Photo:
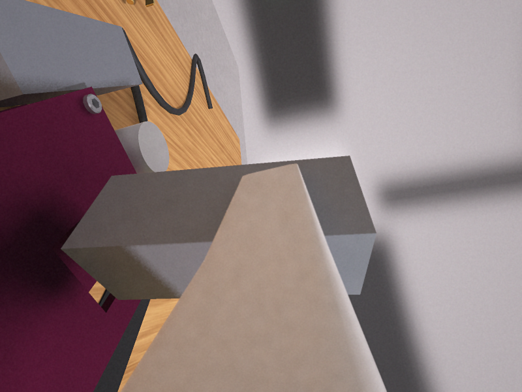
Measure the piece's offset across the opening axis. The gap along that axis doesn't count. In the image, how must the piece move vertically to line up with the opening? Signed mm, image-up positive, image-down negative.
-3.6 mm

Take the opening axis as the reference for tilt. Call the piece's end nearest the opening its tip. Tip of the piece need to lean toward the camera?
No

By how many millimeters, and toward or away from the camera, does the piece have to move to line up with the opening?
10.0 mm away from the camera.

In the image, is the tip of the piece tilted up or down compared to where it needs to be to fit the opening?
up

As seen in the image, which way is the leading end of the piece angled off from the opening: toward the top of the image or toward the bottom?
top

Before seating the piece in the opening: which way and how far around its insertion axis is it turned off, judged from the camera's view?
counterclockwise 12°

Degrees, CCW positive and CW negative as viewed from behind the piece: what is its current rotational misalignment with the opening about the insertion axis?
12°

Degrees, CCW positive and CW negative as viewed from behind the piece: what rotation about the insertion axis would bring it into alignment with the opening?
-12°
